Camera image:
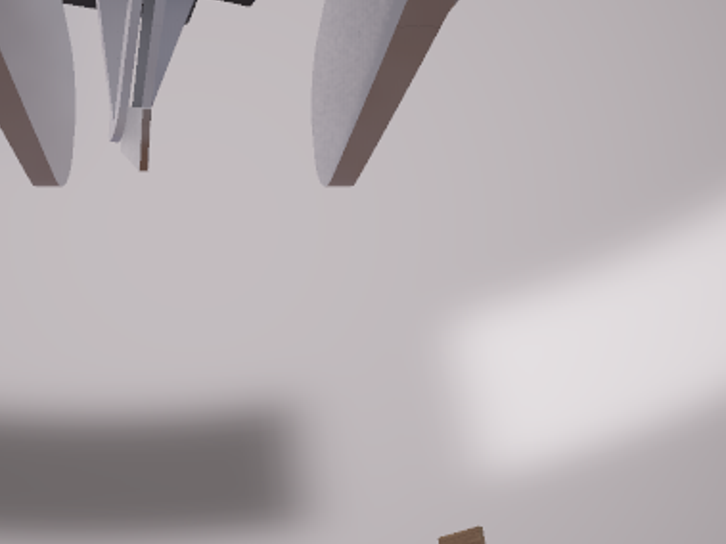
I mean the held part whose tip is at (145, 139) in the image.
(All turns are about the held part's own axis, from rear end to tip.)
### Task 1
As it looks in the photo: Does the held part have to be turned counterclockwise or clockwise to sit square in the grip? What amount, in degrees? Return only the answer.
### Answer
7 deg clockwise
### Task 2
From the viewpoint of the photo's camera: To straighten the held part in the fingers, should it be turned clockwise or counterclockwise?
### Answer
Clockwise
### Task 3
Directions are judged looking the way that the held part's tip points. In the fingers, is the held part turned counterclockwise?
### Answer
No
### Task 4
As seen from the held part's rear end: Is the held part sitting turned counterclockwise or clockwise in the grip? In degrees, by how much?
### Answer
7 deg clockwise
